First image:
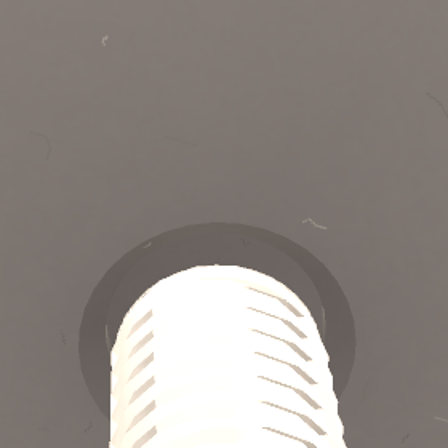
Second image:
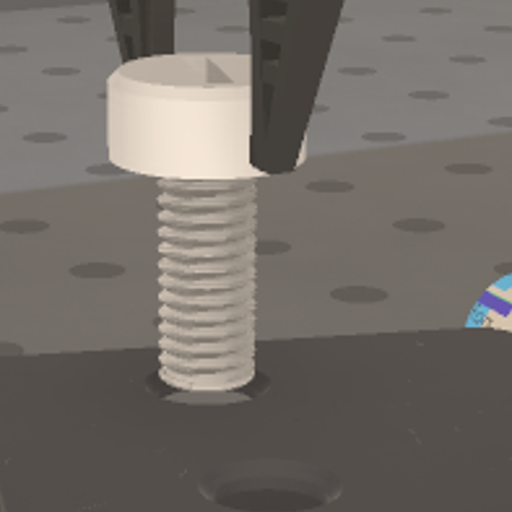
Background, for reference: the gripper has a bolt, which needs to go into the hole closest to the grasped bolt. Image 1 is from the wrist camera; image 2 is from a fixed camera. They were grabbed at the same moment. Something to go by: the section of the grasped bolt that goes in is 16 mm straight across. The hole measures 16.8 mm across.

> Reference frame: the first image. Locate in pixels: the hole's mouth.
[217, 346]
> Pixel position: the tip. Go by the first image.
[217, 353]
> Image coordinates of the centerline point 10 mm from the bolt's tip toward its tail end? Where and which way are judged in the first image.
[225, 442]
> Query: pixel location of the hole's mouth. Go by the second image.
[207, 382]
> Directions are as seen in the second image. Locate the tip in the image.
[206, 376]
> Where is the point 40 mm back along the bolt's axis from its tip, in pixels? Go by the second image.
[207, 127]
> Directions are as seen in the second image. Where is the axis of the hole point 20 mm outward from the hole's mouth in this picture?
[207, 261]
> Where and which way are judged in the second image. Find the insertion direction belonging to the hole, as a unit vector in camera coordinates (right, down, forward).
[0.00, 0.89, 0.46]
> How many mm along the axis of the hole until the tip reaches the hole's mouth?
1.1 mm
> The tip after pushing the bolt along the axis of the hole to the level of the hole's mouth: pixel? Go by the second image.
[206, 383]
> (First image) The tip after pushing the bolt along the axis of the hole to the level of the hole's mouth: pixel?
[216, 345]
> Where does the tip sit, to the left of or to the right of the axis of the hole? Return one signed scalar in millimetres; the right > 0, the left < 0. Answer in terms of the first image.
0.0
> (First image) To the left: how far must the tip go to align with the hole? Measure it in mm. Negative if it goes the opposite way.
0.0
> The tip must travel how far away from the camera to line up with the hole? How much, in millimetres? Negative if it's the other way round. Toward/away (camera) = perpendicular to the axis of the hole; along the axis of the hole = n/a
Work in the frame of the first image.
0.1
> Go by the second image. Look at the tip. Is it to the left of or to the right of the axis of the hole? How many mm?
left, 0.1 mm
